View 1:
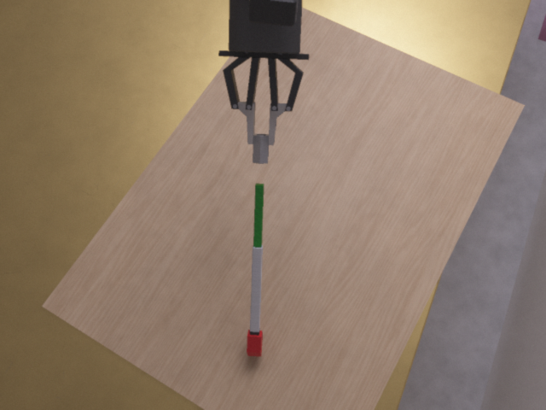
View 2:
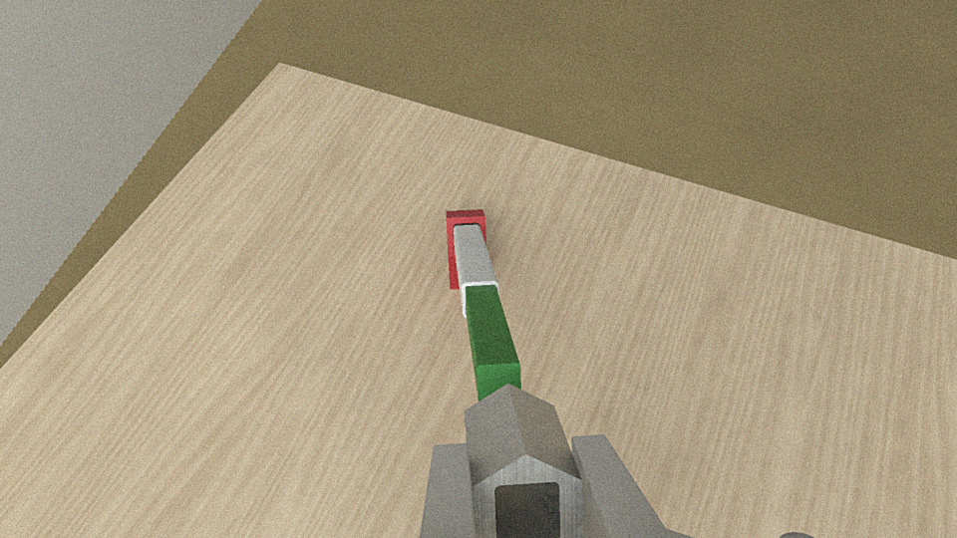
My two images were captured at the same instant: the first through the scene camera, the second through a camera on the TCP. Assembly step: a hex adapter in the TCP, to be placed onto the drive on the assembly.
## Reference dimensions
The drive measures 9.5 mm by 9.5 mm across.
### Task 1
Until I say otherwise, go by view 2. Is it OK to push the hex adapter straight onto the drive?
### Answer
Yes. It's lined up and straight, so push it straight on.
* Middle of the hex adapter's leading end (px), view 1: (260, 162)
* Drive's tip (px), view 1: (259, 184)
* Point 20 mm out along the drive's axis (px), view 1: (260, 166)
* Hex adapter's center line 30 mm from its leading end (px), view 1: (261, 135)
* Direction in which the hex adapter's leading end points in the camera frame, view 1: [-0.04, 0.96, 0.26]
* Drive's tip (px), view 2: (499, 384)
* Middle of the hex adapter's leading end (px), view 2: (509, 431)
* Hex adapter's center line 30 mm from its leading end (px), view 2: (527, 511)
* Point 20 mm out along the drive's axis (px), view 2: (507, 420)
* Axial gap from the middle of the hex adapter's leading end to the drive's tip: 25.0 mm
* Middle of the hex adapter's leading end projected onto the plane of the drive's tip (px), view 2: (499, 384)
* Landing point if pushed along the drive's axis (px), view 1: (259, 184)
